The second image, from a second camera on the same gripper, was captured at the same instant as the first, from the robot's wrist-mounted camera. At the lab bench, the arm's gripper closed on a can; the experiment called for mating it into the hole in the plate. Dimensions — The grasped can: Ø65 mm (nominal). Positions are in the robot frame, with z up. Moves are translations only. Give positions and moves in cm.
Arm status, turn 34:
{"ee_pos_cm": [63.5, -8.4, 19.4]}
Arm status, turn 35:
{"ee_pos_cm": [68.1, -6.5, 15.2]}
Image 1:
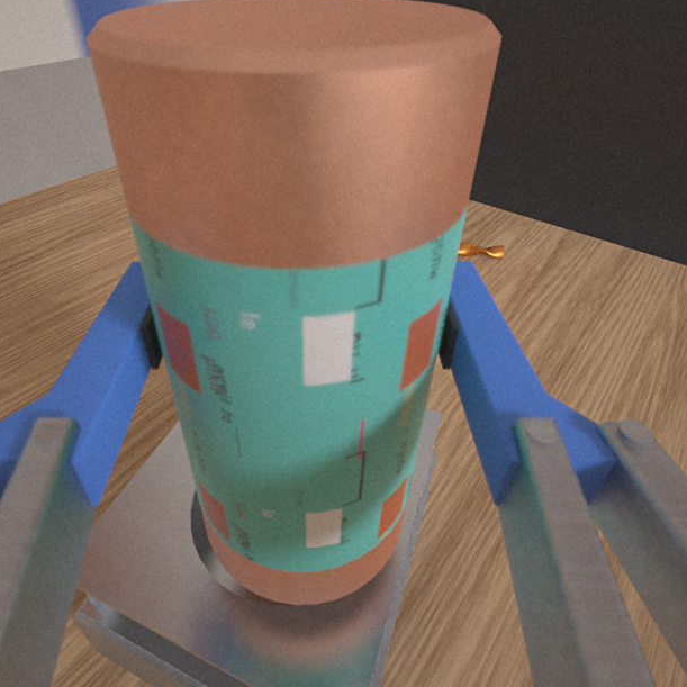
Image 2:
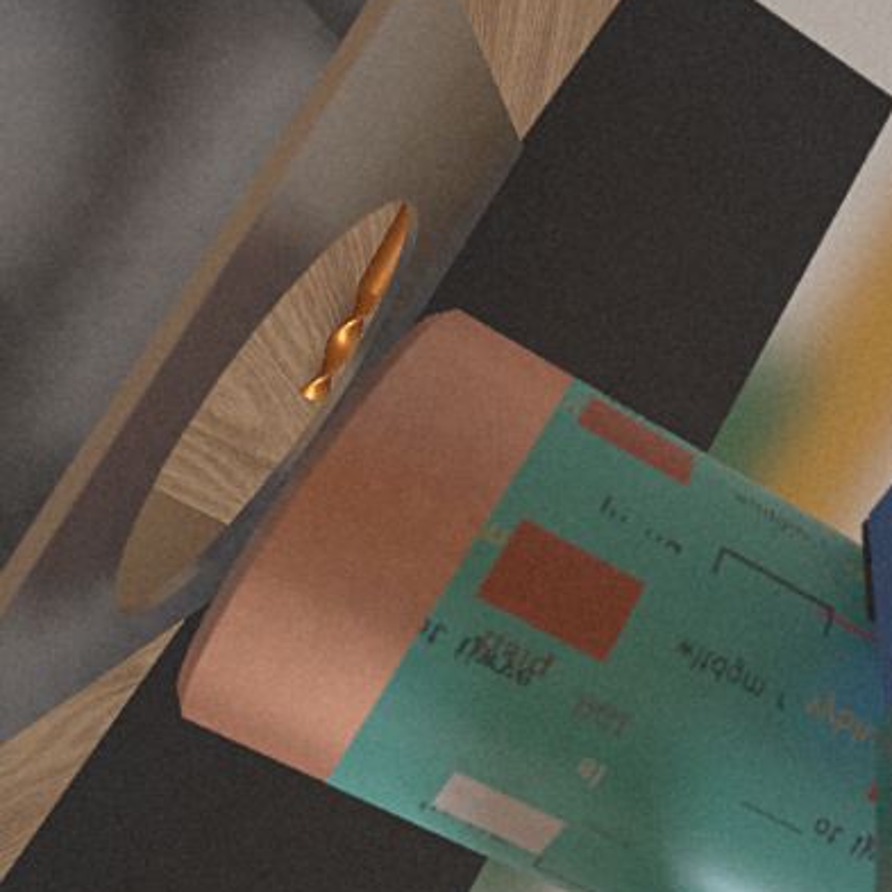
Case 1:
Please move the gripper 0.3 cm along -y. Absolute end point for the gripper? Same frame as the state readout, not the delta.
[68.1, -6.8, 15.2]
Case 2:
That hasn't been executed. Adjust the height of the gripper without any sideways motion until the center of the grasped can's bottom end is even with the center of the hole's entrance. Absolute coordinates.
[68.1, -6.5, 14.0]
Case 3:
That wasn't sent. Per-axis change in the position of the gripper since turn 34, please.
[4.6, 1.9, -4.2]
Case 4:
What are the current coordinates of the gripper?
[68.1, -6.5, 15.2]
